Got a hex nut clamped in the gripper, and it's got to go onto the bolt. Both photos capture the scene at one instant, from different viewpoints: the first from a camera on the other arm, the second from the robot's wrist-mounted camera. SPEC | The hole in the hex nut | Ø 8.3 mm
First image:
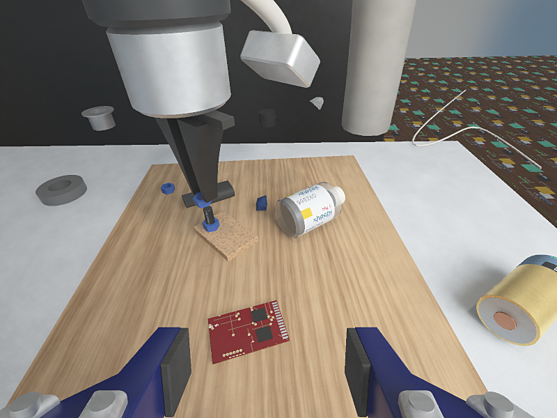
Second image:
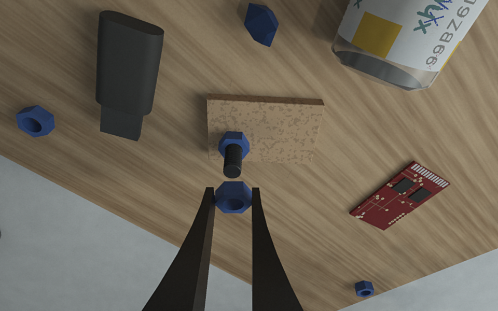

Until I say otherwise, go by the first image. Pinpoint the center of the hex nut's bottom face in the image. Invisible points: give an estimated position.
[204, 202]

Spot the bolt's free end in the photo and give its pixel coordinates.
[207, 208]

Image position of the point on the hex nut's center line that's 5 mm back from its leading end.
[202, 198]

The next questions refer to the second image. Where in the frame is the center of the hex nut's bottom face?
[233, 190]

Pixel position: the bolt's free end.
[232, 172]

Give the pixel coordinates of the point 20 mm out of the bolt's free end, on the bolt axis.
[229, 207]

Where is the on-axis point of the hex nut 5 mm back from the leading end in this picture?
[233, 200]

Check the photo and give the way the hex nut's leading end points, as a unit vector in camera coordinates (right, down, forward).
[-0.03, -0.73, 0.68]

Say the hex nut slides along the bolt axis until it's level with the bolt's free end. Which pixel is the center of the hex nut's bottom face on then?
[234, 176]

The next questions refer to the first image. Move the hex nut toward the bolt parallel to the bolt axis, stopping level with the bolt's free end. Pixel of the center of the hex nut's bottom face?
[205, 210]

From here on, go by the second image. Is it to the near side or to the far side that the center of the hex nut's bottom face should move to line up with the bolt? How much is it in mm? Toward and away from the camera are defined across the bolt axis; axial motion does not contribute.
2.3 mm to the near side

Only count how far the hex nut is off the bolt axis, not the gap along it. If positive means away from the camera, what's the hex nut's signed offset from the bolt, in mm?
+2.3 mm

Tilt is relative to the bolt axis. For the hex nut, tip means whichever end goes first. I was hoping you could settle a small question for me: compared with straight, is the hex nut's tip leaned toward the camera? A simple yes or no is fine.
Yes
